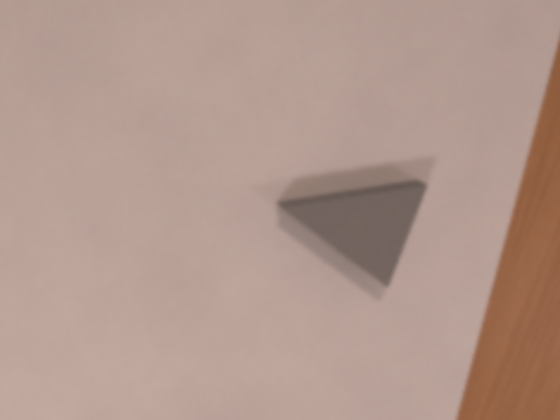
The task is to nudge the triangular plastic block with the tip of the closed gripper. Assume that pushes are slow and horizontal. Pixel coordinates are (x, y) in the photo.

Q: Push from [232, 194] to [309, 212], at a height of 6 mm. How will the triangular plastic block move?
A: It slides along with almost no turn.
